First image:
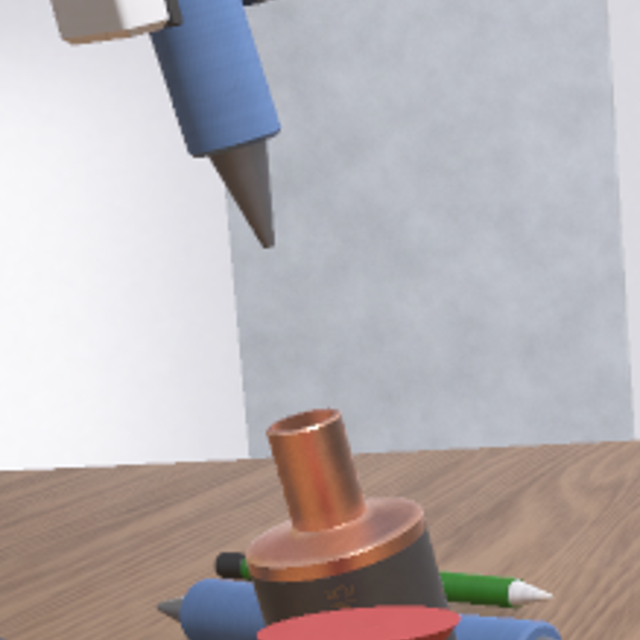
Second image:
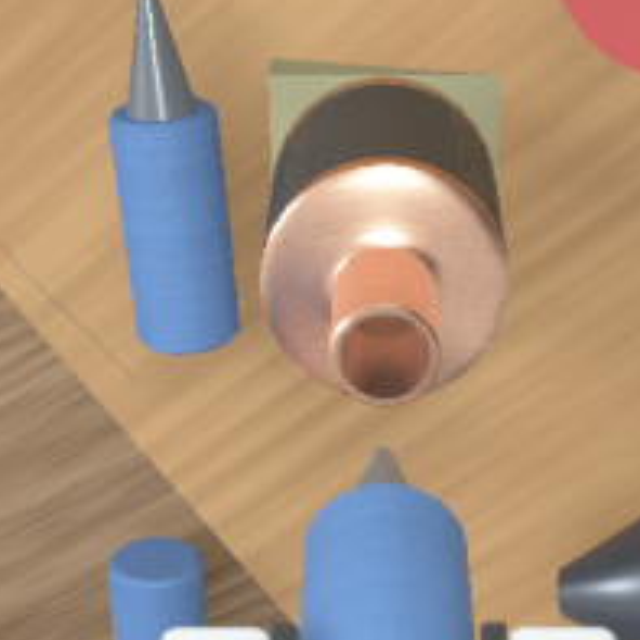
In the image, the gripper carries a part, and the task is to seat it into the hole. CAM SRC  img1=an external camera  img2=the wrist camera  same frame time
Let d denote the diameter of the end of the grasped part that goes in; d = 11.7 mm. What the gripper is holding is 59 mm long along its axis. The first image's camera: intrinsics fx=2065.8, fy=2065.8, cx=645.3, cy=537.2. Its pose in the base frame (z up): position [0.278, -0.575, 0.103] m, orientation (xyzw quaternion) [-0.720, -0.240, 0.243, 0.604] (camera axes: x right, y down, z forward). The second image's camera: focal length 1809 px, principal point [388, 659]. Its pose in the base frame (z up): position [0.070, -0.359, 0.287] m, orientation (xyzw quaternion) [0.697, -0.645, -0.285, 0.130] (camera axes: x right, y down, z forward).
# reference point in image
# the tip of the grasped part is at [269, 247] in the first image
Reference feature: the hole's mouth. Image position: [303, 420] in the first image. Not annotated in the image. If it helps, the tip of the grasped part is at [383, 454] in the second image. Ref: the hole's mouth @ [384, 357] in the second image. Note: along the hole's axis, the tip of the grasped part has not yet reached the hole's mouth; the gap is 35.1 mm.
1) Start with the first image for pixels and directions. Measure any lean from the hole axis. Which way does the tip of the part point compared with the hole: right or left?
Right

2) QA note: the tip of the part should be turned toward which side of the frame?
Left

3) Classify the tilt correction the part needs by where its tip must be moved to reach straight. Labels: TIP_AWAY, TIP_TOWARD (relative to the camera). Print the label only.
TIP_AWAY

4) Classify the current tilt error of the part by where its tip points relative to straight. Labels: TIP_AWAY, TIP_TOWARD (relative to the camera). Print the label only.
TIP_TOWARD

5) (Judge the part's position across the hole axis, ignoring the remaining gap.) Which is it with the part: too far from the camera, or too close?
Too close to the camera, 3 mm.

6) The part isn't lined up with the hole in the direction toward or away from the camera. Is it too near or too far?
Too near

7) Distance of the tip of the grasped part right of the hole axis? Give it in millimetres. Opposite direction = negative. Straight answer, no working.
3

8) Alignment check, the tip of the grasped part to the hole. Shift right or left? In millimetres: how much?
Left, 3 mm
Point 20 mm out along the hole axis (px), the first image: [276, 323]
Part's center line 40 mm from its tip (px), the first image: [202, 38]
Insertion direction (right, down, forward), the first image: [0.21, 0.92, 0.32]
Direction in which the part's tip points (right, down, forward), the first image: [0.26, 0.92, 0.30]
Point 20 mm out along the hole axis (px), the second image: [385, 425]
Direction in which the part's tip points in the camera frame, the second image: [-0.01, -0.61, 0.79]
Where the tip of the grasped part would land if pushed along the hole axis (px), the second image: [382, 330]
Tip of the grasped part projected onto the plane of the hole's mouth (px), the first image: [317, 420]
